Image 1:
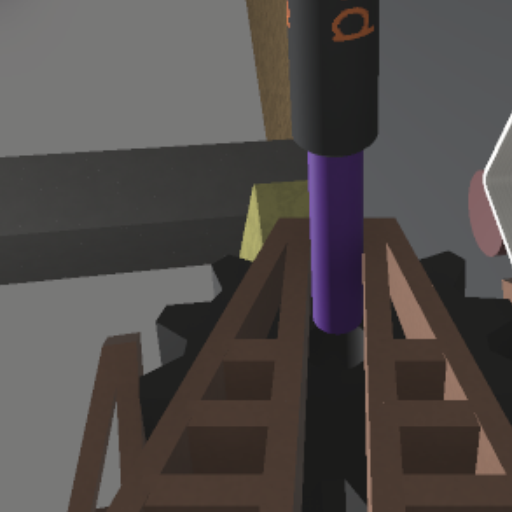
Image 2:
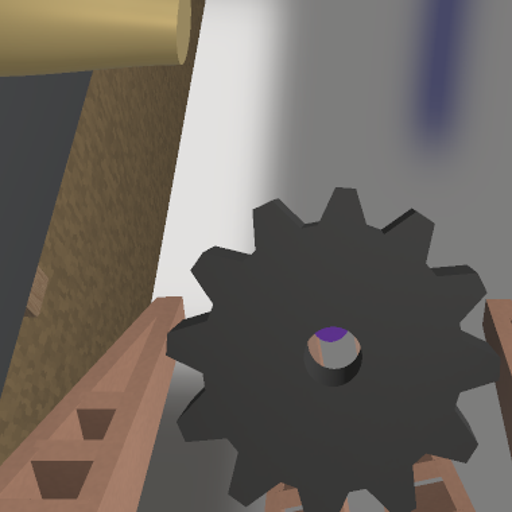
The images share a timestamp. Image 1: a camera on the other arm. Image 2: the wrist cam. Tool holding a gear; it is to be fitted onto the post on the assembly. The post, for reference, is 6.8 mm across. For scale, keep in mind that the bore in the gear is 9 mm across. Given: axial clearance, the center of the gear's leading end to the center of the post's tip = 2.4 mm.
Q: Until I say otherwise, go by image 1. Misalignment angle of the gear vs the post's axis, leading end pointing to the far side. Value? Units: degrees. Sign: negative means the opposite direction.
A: +3.4
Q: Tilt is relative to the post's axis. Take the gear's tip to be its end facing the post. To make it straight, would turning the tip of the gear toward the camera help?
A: Yes
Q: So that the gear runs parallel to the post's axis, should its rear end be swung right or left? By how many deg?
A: left, 1.0°
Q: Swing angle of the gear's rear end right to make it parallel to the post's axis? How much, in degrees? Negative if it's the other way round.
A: -1.0
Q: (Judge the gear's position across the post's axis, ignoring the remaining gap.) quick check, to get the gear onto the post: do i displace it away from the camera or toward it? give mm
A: away from the camera, 2.9 mm
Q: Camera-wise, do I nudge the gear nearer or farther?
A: farther
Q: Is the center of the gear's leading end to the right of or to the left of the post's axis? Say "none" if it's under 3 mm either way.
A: none
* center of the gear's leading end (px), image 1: (336, 345)
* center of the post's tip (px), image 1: (338, 314)
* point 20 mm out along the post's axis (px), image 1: (339, 418)
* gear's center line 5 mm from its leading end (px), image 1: (337, 374)
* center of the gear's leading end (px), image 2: (334, 341)
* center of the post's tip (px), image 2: (330, 321)
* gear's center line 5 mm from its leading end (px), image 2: (333, 349)
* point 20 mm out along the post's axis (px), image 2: (327, 344)
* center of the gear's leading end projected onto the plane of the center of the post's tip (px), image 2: (334, 338)
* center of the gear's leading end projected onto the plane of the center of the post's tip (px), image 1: (336, 331)
